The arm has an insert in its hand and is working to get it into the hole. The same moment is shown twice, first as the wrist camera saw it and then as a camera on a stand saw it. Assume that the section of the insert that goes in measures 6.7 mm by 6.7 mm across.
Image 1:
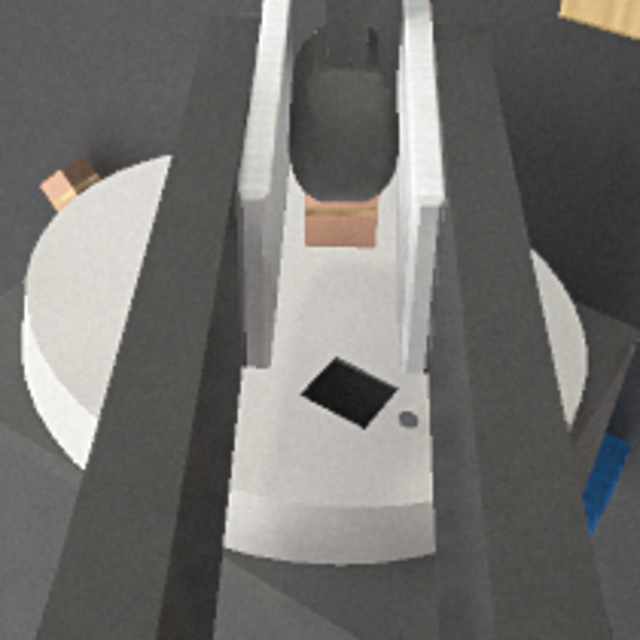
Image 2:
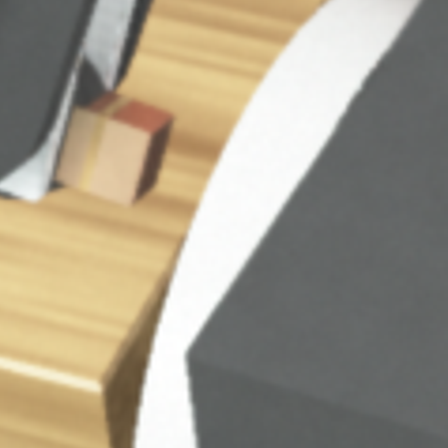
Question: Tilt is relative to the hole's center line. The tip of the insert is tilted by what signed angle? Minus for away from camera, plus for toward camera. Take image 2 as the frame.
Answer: -10°
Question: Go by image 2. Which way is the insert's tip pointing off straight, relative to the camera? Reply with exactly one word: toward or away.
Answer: away
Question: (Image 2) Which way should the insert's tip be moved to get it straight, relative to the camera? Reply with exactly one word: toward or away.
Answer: toward
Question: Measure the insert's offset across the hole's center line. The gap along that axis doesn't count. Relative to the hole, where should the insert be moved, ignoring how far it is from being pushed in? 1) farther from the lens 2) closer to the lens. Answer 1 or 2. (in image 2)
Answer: 1
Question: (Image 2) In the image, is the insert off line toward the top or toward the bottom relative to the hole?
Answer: Toward the bottom
